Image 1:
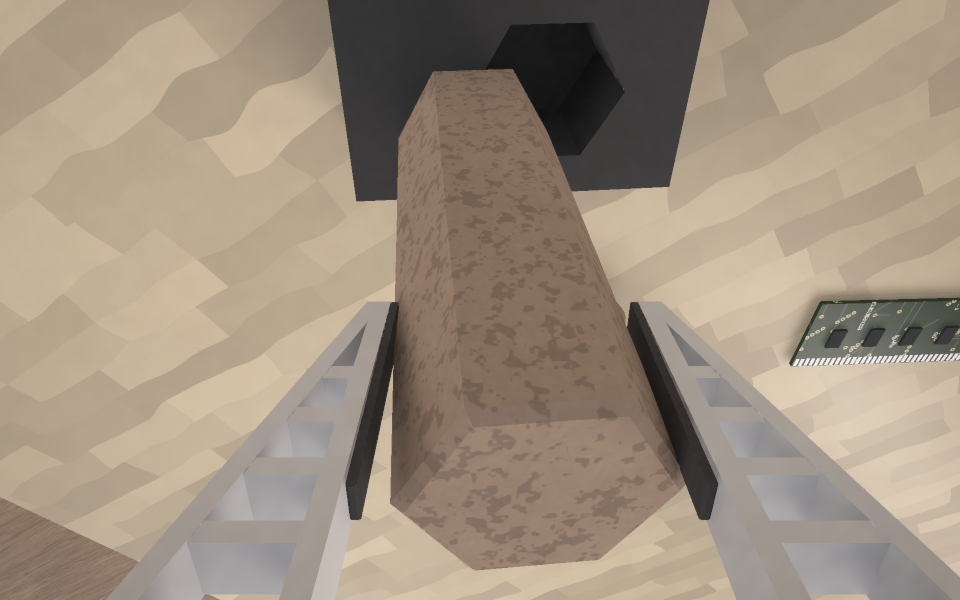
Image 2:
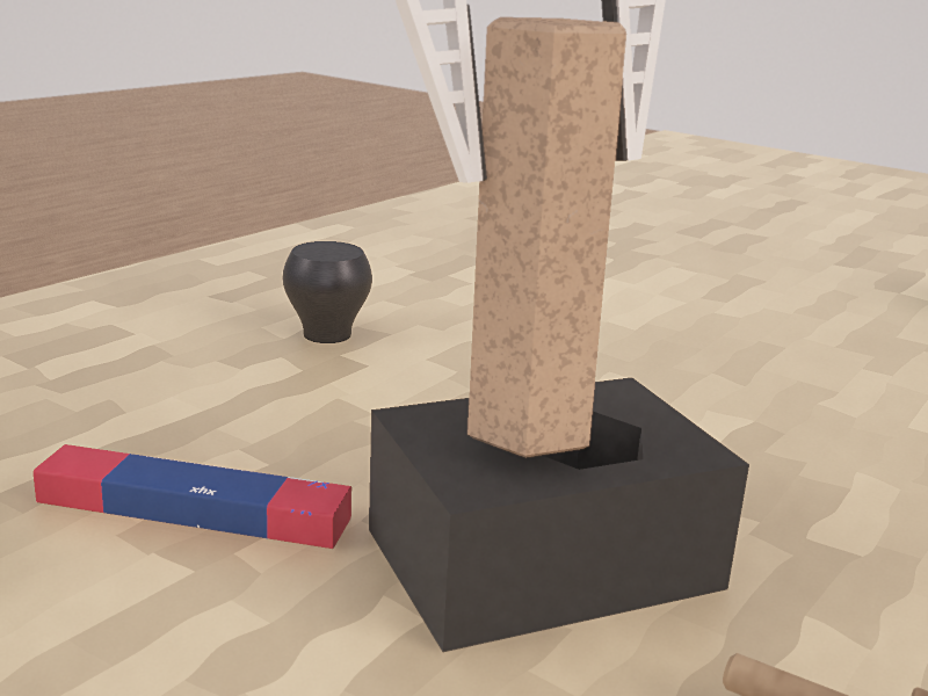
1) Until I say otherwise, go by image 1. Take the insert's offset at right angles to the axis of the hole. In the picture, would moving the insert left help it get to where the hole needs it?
No

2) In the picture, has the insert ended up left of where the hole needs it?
Yes

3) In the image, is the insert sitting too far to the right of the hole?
No
